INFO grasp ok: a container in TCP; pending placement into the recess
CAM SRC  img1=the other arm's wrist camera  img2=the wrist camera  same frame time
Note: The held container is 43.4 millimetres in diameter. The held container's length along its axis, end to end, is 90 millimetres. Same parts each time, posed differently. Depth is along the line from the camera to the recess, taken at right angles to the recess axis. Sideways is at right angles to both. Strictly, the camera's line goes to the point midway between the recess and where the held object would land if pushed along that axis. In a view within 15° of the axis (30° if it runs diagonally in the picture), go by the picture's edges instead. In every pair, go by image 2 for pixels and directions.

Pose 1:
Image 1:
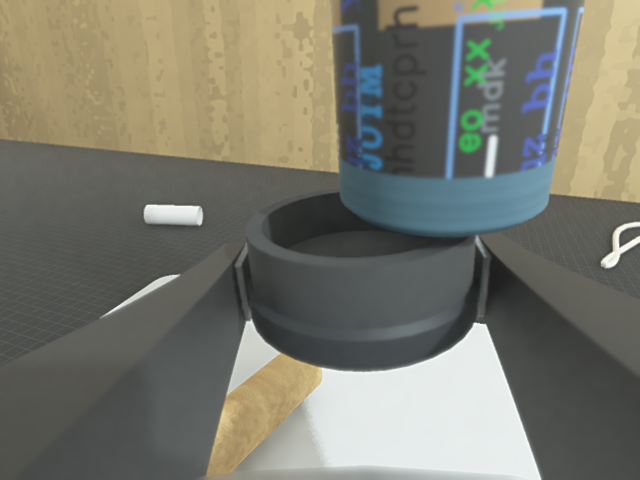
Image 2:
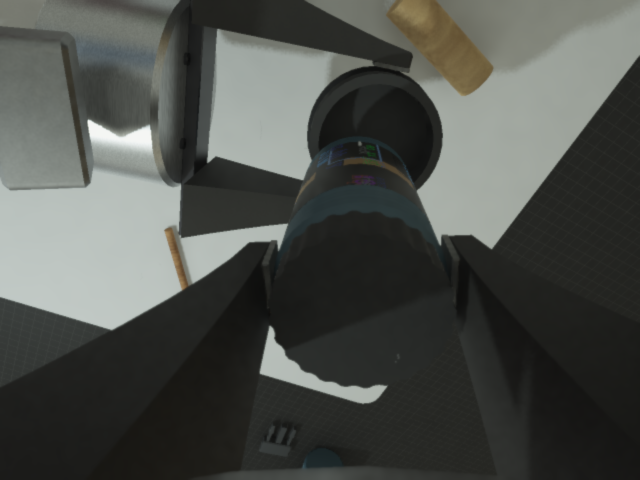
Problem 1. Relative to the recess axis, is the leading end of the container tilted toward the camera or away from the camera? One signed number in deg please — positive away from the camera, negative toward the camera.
2

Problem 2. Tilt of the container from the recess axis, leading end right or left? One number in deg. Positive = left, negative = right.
-3

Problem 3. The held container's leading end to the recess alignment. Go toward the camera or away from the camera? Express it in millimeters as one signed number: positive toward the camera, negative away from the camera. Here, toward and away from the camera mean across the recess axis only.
13.0

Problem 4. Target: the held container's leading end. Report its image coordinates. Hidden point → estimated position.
[356, 188]

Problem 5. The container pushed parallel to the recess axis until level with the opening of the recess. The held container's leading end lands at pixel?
[355, 184]

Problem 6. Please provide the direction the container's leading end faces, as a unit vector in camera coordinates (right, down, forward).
[0.07, -0.43, 0.90]

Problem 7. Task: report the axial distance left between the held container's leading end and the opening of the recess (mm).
5.1

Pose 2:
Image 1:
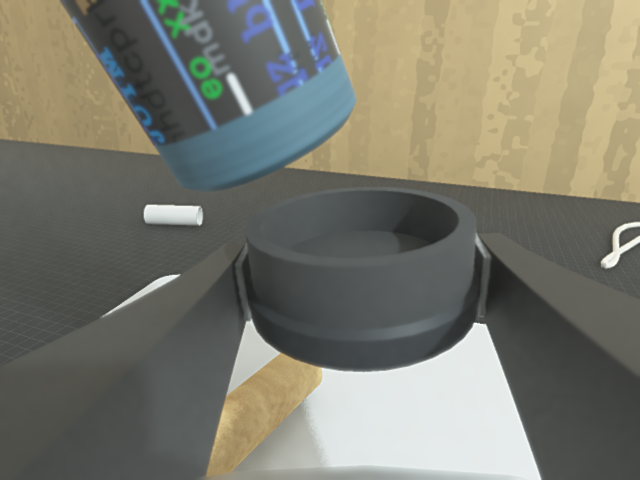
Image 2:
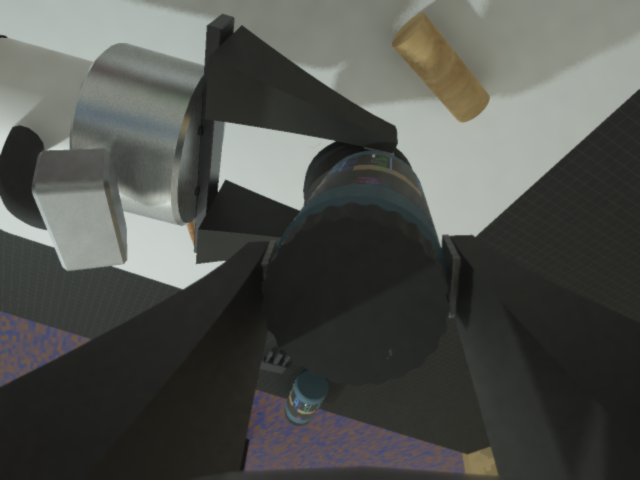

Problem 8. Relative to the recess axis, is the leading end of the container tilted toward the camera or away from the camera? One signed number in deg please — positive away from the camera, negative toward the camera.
21

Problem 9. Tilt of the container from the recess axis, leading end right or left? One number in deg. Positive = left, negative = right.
-4

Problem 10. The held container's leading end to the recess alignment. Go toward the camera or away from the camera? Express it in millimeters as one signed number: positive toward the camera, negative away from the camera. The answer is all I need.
-18.6

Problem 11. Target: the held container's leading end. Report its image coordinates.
[370, 202]

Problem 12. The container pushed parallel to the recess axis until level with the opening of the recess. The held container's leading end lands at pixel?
[369, 178]

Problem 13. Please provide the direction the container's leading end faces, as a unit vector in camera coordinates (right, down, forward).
[0.16, -0.34, 0.93]

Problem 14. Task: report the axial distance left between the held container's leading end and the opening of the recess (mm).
18.8

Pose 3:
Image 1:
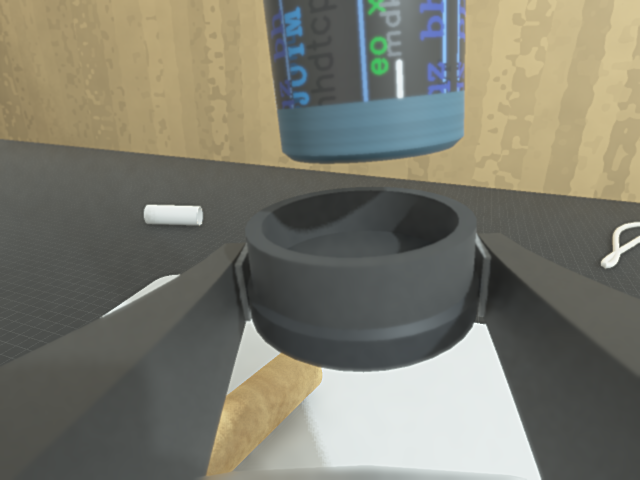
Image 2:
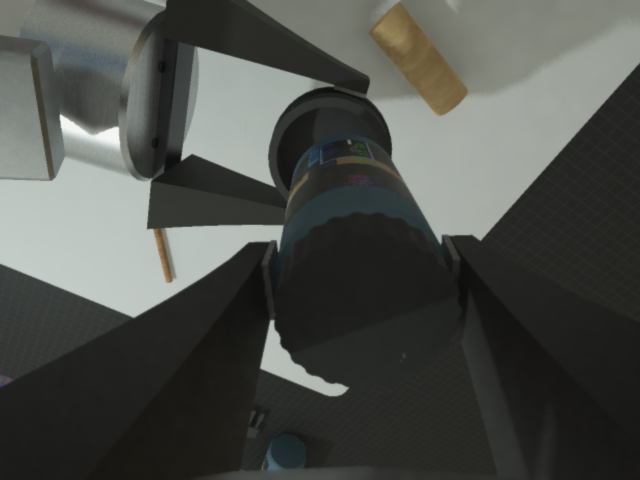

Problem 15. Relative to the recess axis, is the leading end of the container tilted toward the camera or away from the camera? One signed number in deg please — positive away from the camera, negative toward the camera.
1

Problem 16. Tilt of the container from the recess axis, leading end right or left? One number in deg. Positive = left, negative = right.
4

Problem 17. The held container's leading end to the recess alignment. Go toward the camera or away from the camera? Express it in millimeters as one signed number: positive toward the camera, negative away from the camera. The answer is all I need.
5.3

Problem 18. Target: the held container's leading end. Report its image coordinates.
[344, 186]

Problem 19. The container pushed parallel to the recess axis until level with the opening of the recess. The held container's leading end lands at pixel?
[345, 175]

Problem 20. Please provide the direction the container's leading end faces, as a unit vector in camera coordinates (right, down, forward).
[0.00, -0.44, 0.90]

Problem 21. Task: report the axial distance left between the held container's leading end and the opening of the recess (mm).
14.4

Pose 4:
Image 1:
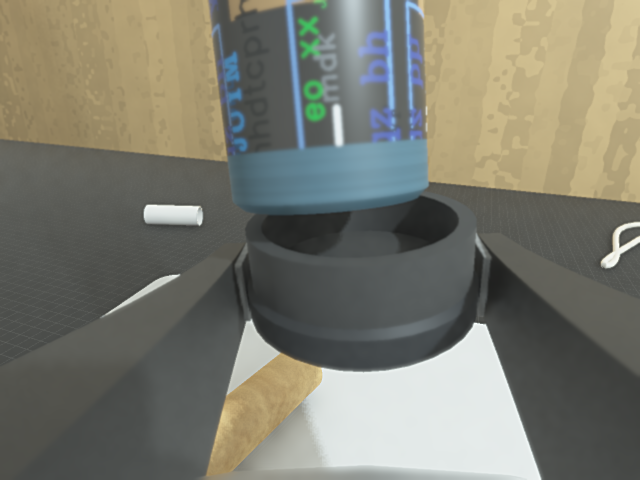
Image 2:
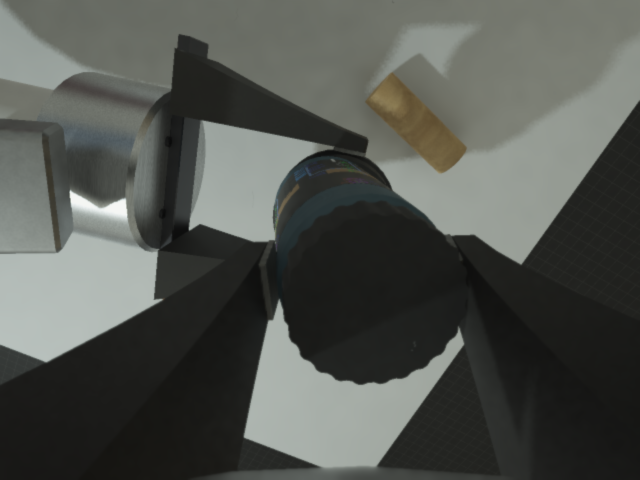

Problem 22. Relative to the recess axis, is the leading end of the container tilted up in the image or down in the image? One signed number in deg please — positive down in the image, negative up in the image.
-1

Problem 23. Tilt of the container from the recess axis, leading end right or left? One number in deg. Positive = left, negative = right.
11

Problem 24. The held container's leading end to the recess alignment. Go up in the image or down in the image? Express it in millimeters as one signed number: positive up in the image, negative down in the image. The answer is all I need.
-6.8

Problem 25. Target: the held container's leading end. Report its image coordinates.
[326, 207]

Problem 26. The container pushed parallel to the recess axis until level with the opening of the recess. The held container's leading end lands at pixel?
[327, 204]

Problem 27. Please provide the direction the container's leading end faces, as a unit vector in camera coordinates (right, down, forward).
[-0.11, -0.31, 0.94]

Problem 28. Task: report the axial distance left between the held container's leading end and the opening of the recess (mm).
5.8

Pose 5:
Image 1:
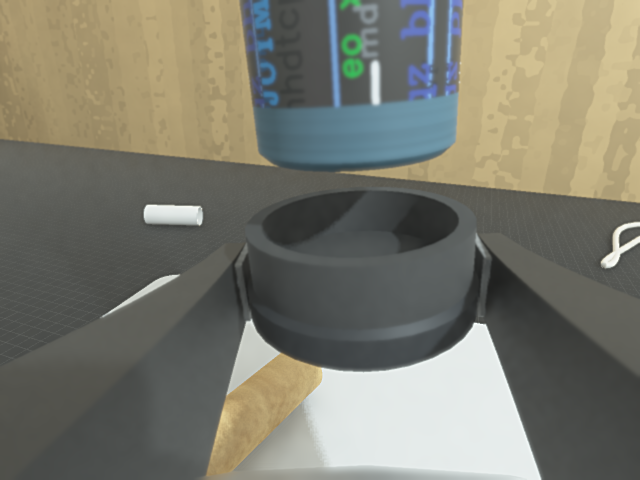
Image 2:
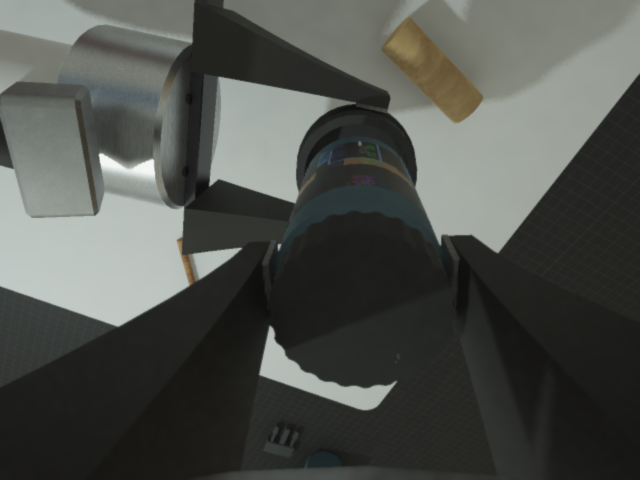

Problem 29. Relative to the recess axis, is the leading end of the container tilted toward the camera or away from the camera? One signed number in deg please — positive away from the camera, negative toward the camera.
0

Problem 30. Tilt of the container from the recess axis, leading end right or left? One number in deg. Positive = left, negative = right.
0

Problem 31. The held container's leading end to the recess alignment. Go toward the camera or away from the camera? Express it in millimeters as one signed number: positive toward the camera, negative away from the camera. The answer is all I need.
0.0

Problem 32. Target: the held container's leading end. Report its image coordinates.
[356, 188]

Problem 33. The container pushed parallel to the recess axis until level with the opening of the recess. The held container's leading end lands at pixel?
[355, 177]

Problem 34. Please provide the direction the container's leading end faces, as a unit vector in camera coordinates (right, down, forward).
[0.07, -0.43, 0.90]

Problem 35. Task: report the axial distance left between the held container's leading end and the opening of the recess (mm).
15.9

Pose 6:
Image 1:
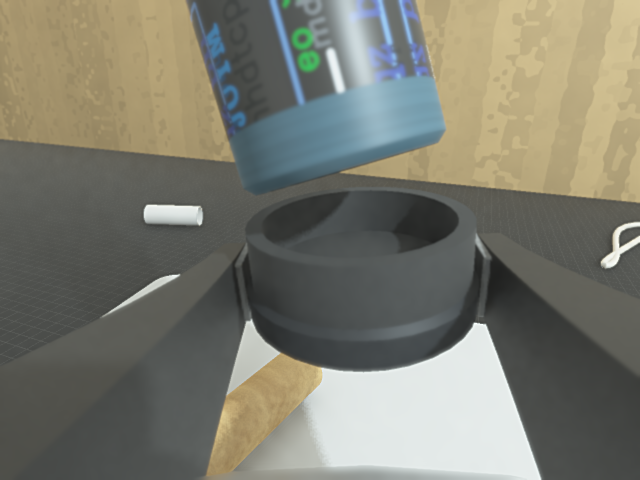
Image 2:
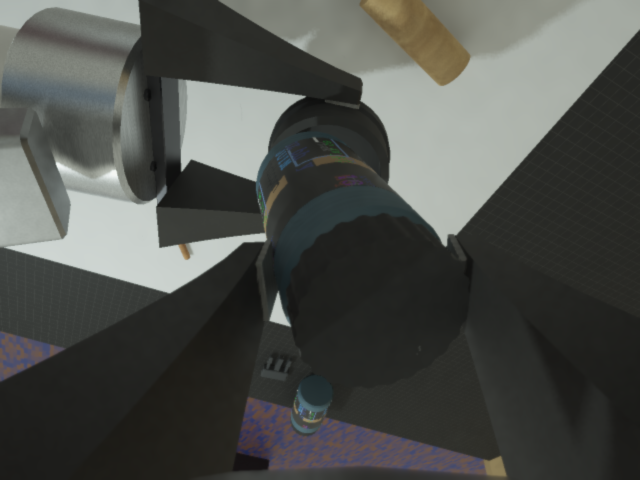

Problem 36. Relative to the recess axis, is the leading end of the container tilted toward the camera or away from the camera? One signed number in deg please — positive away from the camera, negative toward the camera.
12

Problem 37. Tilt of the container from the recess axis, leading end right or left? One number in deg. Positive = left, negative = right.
14

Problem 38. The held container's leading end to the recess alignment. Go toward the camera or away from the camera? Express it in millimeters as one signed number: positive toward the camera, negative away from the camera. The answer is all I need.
-2.9

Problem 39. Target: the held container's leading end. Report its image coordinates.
[309, 183]

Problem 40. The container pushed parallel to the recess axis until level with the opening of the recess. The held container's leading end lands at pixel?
[311, 167]

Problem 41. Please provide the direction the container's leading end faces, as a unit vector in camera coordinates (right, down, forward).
[-0.21, -0.45, 0.87]

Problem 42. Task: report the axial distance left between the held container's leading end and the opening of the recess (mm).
13.4
